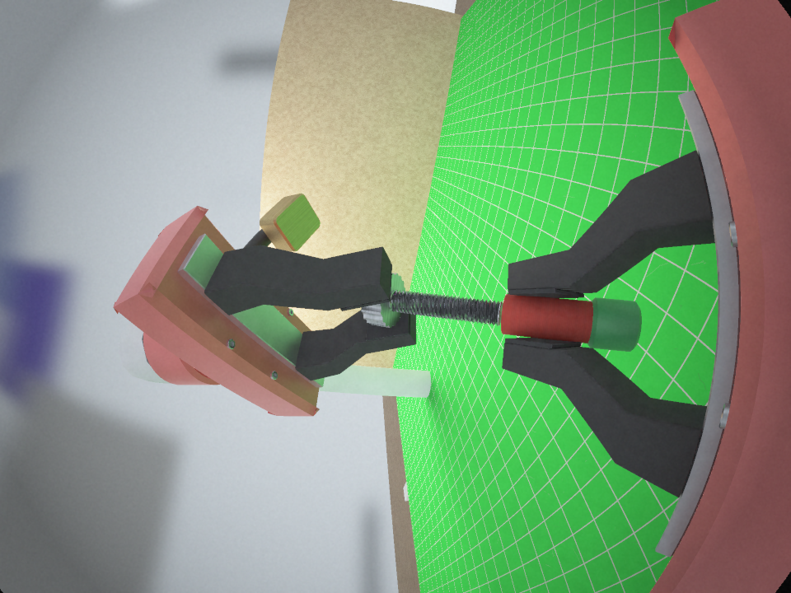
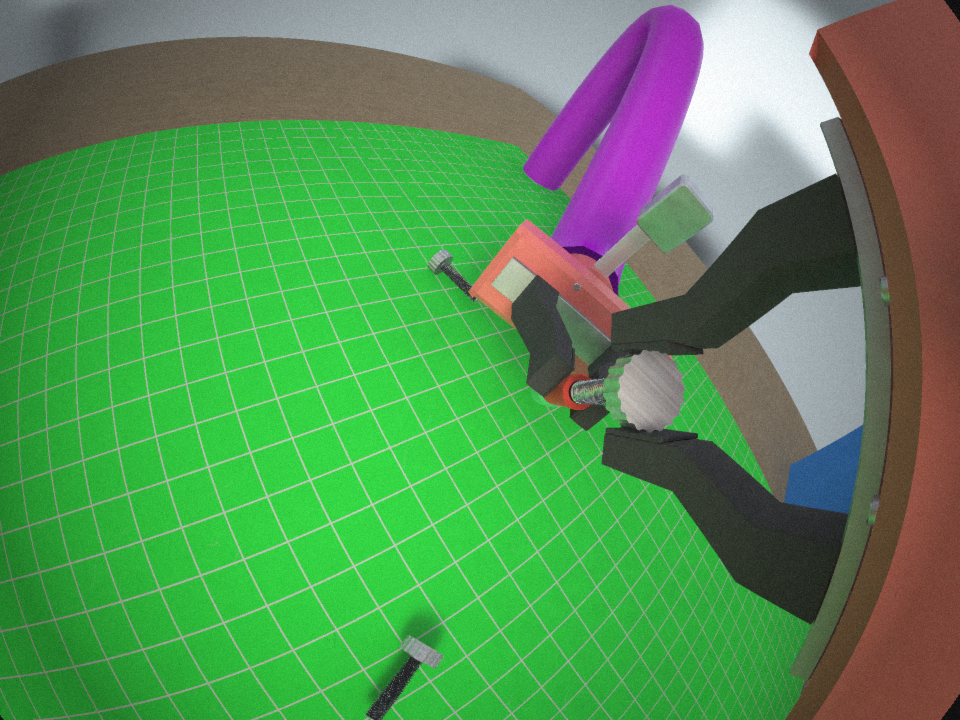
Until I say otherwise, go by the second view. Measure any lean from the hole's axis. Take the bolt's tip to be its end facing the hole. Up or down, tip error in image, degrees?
Down 2°
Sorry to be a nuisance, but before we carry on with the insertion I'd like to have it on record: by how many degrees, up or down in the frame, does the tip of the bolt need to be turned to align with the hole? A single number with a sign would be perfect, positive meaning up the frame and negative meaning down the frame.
+2°
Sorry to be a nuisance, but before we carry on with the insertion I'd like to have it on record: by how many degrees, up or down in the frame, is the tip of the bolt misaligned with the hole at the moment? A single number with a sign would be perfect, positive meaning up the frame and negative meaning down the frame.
-2°
